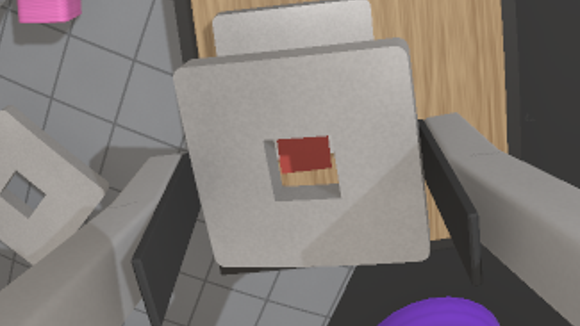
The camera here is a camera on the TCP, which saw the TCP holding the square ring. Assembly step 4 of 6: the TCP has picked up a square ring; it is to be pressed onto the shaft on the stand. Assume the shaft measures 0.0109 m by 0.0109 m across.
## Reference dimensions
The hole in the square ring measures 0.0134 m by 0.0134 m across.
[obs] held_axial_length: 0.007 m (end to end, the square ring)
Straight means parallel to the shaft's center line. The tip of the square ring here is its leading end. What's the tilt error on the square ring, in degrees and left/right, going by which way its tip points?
12.7° right
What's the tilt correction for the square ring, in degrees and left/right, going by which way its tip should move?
12.7° left
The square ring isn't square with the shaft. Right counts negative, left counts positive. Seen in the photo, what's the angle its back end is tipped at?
12.7°
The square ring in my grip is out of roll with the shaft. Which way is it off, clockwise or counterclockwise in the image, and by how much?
Counterclockwise, by 2.3°.
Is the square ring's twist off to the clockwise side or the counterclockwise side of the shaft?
counterclockwise
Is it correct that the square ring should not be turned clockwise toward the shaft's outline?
No
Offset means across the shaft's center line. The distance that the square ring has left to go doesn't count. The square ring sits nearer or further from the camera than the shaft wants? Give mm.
Nearer, 1 mm.
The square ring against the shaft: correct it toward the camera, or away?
away
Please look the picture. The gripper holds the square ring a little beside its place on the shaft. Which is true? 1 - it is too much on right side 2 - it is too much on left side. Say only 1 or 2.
1
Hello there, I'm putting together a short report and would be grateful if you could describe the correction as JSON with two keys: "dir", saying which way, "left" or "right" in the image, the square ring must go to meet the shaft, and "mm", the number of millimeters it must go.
{"dir": "left", "mm": 1}
